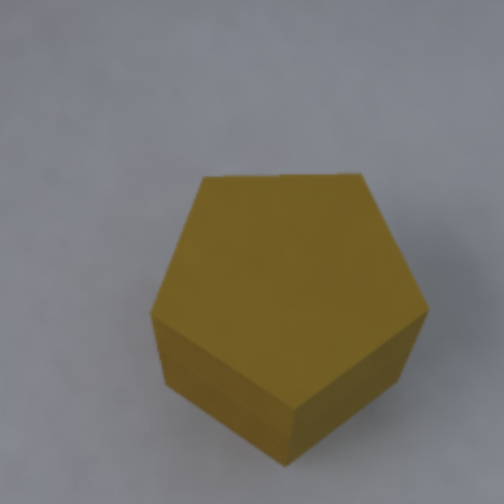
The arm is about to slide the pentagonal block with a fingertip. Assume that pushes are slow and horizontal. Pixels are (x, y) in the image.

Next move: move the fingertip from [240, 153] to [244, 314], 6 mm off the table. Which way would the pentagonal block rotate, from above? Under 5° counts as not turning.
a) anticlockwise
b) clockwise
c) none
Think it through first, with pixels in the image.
In the image, it goes mostly down.
The center of mass is at [283, 313]. Projected to the push's height, it's at [280, 335].
The push's line passes left of the center of mass.
Pushing down, left of the center of mass, turns it counterclockwise.
Answer: a
